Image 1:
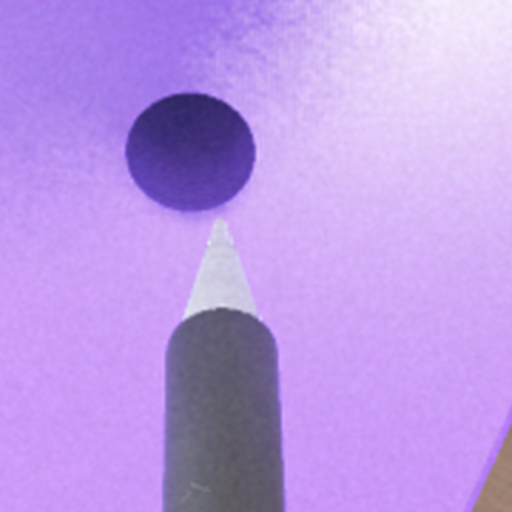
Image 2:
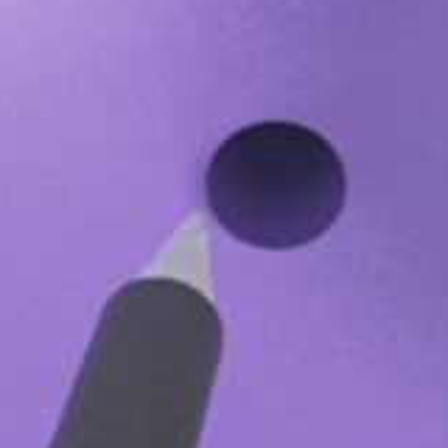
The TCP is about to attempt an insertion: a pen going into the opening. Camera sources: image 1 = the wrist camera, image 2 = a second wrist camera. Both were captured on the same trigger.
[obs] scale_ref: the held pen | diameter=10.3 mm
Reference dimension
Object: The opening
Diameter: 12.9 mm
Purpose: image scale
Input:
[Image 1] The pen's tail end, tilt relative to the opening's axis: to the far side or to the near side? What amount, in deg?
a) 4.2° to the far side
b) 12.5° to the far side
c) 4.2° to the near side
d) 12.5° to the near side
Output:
a
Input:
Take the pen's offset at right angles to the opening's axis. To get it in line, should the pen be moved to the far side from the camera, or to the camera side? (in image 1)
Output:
To the camera side, 6.5 mm.
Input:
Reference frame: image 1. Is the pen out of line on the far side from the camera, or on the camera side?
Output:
On the far side from the camera, 6.5 mm.
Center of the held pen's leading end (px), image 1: [220, 222]
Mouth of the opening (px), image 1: [190, 153]
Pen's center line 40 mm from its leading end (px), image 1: [223, 467]
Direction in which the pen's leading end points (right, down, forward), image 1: [-0.01, -0.61, 0.79]
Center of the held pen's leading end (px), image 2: [198, 215]
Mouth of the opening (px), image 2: [275, 186]
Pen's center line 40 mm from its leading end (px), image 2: [126, 442]
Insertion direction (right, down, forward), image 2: [0.07, -0.40, 0.91]
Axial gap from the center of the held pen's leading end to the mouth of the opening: 1.9 mm
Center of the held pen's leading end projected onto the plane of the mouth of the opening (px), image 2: [200, 207]
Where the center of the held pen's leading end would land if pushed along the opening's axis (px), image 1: [220, 213]
